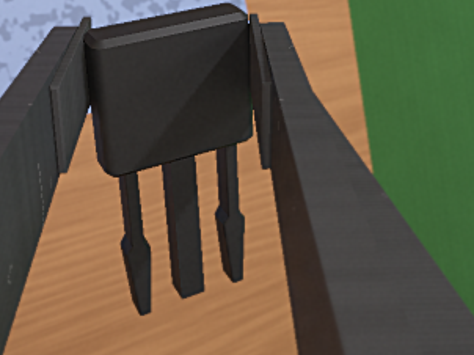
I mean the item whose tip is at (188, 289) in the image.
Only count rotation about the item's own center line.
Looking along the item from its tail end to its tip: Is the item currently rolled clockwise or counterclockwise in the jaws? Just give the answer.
Counterclockwise
